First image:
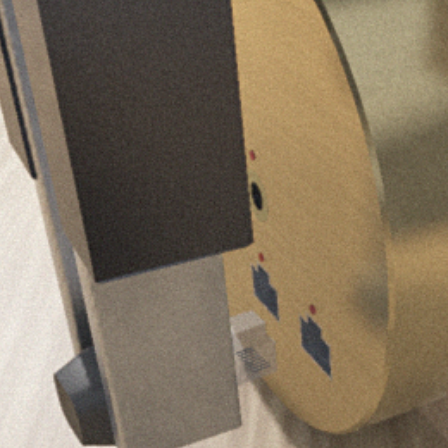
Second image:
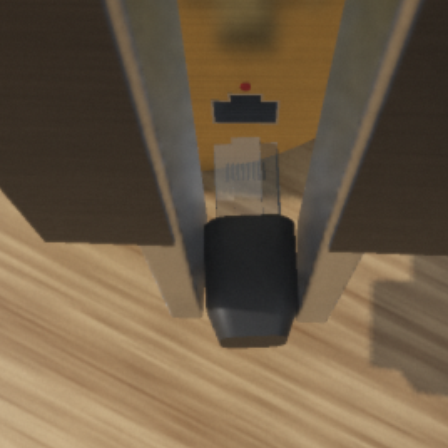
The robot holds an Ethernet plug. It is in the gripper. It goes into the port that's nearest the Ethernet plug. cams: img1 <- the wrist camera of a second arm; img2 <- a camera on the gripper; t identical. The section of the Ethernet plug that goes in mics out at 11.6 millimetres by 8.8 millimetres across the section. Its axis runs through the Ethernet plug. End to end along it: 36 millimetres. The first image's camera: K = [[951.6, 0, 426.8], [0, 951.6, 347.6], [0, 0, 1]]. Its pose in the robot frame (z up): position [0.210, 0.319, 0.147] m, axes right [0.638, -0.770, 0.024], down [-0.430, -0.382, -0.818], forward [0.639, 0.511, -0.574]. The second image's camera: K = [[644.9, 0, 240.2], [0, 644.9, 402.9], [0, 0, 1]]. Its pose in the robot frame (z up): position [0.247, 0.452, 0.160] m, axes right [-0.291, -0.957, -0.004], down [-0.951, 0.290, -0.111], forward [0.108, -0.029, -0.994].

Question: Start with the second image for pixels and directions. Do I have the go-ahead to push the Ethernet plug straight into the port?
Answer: No. Swing the Ethernet plug's rear end 3° left, pivoting on its leading end. Move the Ethernet plug 5 mm away from the camera. Then guide it straight in.
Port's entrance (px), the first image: (315, 346)
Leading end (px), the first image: (262, 341)
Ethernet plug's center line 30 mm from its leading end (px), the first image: (104, 397)
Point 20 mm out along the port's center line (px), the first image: (218, 378)
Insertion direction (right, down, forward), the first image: [0.84, -0.29, 0.45]
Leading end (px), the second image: (245, 151)
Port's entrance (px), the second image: (245, 112)
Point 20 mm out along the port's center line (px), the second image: (244, 209)
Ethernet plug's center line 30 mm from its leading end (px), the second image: (252, 308)
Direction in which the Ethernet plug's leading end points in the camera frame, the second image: [-0.04, -0.99, 0.11]
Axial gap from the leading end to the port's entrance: 11 mm
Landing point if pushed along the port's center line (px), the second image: (246, 96)
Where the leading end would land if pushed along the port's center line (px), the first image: (314, 324)
